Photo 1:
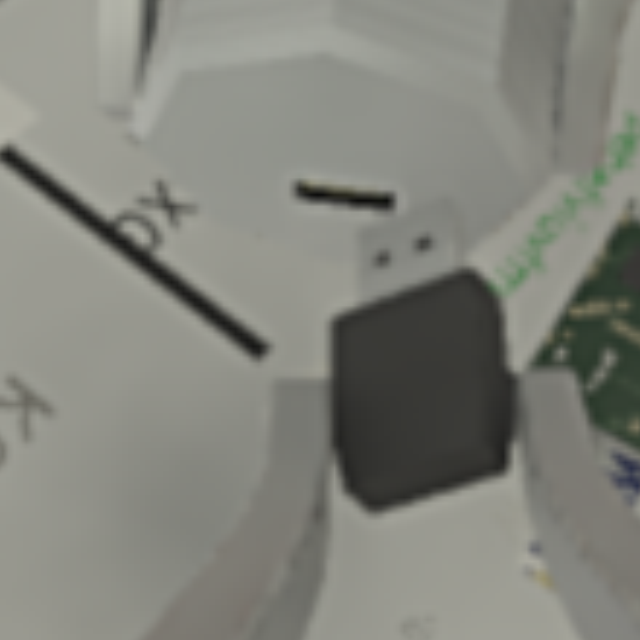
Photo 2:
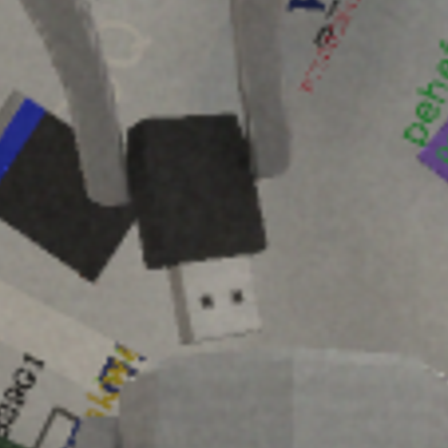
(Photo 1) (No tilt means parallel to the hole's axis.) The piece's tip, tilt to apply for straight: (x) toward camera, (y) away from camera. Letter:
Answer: x
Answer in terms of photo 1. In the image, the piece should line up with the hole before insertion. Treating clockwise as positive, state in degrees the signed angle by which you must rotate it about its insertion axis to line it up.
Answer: +29.5°
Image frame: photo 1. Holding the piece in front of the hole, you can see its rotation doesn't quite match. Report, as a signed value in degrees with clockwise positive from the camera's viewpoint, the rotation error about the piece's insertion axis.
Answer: -29.5 degrees
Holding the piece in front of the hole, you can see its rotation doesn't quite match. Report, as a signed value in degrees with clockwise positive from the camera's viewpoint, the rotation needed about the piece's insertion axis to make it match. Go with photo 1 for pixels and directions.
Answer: +29.5 degrees
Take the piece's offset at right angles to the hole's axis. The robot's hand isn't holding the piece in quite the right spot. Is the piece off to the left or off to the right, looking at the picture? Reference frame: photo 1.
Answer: It's off to the right.
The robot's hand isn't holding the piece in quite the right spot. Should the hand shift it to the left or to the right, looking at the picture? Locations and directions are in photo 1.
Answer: It should shift it to the left.
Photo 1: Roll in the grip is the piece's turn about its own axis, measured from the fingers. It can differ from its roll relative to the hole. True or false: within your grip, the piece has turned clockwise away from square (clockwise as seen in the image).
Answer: False
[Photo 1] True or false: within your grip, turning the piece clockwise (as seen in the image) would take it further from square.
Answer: False
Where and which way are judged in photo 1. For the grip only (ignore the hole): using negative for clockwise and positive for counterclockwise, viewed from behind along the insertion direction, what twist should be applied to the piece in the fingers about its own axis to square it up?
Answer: -28.4°
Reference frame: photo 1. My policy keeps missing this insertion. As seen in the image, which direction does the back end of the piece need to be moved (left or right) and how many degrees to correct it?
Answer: Left, 9.4 degrees
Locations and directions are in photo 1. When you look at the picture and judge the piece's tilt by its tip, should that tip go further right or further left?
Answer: The tip should go further right.
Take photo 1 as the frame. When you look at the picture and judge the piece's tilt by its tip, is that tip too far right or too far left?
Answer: The tip is too far left.
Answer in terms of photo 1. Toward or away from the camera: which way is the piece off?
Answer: Toward the camera
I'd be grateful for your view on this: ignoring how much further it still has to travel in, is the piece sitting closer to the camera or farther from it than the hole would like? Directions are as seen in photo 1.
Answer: closer
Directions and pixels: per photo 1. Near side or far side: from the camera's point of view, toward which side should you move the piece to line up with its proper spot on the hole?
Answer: Far side
